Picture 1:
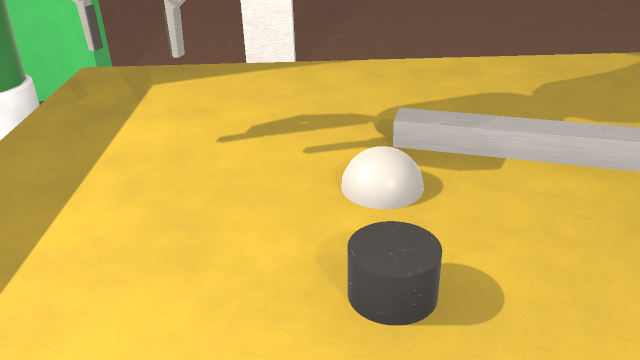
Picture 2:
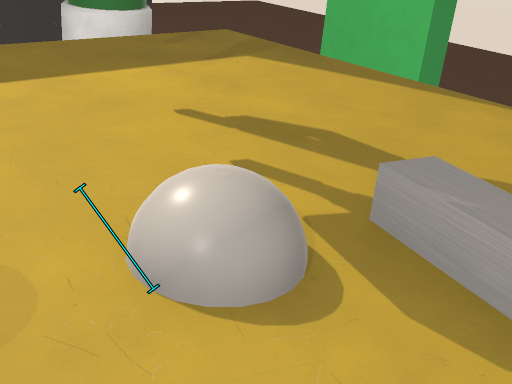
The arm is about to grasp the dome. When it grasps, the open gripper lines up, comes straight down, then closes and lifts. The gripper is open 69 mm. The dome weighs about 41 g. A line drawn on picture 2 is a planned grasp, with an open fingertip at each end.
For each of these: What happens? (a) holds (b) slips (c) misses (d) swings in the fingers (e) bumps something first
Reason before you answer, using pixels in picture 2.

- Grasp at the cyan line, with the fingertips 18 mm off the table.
Open fingertips: (79, 187) and (153, 288)
Way in: clear.
Between the pads: nothing. They close 7 mm to the side of it.
Answer: c
